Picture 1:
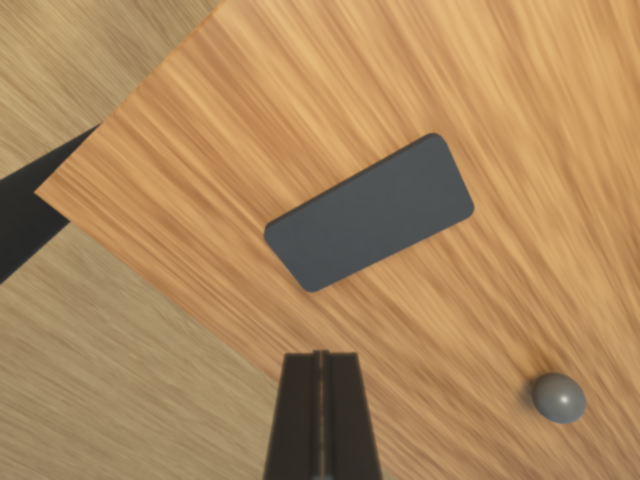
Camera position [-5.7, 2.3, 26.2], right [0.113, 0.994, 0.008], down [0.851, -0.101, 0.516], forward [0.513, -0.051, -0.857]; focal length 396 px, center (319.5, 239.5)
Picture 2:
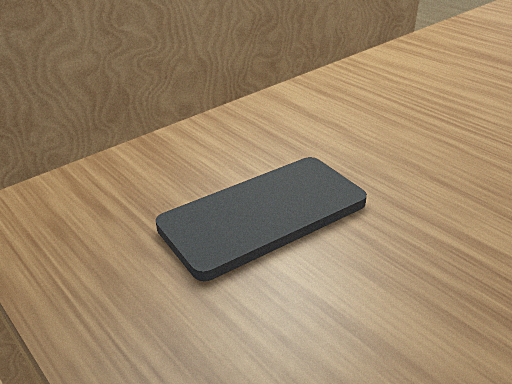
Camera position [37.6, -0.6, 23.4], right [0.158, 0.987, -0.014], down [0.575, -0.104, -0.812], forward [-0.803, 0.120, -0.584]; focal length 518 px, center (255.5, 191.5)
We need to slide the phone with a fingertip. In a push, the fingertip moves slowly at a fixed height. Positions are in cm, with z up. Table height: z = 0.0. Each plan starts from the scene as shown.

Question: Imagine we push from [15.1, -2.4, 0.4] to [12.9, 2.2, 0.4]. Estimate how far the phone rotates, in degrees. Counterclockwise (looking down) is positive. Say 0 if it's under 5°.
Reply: 12

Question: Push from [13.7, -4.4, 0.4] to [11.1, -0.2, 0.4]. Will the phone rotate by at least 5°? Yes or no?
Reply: No

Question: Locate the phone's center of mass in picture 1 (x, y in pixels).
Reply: [366, 220]

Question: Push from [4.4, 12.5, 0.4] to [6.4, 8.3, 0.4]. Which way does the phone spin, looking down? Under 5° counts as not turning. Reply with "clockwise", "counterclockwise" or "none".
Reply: none

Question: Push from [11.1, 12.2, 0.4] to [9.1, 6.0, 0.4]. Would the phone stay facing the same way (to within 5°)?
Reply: No

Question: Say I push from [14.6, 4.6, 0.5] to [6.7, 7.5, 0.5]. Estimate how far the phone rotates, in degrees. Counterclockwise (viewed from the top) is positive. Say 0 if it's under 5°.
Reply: 26

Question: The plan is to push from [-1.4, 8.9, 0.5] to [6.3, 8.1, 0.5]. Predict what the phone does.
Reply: It slides, and turns clockwise by about 20° (seen from above).

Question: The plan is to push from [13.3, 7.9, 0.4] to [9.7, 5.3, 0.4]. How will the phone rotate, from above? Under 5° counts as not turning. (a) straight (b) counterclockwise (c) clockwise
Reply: a
